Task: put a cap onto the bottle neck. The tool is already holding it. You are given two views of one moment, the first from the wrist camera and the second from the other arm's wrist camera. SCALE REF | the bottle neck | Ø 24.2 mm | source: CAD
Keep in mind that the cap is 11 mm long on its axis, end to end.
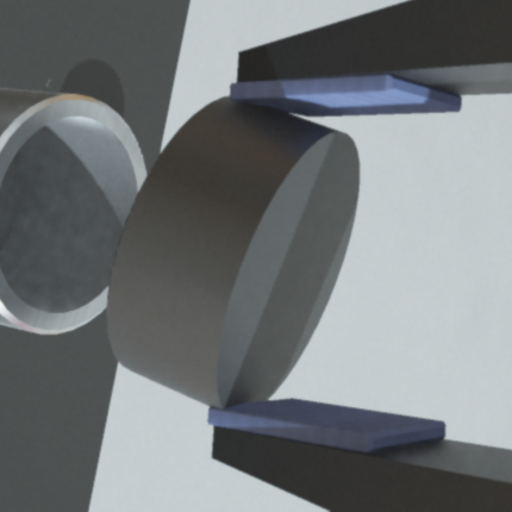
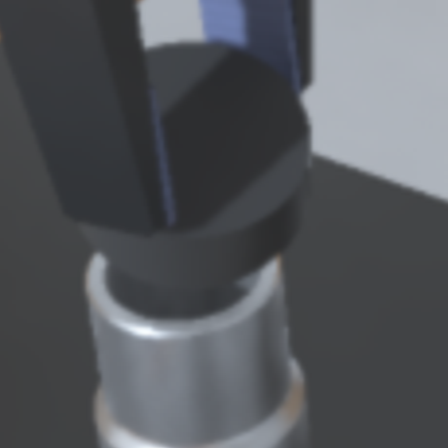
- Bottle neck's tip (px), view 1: [71, 215]
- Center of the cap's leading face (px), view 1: [191, 233]
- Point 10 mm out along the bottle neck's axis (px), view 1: [147, 227]
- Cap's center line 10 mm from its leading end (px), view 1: [282, 269]
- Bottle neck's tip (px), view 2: [183, 268]
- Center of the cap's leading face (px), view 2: [191, 191]
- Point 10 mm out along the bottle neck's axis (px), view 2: [175, 206]
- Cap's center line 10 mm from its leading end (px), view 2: [191, 143]
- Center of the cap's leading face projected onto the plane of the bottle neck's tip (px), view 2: [201, 274]
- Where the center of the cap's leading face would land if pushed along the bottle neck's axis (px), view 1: [89, 216]
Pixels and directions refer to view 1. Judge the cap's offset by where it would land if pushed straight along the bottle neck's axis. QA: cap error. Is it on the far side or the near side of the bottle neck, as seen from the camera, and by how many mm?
Far side, 2.7 mm
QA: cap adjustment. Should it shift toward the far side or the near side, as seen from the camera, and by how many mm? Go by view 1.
Near side, 2.7 mm
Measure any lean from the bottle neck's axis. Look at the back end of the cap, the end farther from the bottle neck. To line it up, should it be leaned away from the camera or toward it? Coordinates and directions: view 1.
Toward it
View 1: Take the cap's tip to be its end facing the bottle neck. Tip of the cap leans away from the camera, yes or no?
No
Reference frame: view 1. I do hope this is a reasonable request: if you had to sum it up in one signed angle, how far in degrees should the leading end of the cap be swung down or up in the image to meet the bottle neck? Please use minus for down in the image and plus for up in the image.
-11°
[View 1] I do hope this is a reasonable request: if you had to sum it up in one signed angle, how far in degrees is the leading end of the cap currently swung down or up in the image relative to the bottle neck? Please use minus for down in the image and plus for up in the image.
+11°
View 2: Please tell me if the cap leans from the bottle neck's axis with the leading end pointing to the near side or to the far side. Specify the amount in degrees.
Far side, 18°
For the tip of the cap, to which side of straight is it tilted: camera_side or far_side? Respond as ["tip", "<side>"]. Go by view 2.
["tip", "far_side"]
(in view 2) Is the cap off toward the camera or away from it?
toward
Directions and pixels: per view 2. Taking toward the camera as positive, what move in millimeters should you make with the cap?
-1.6 mm
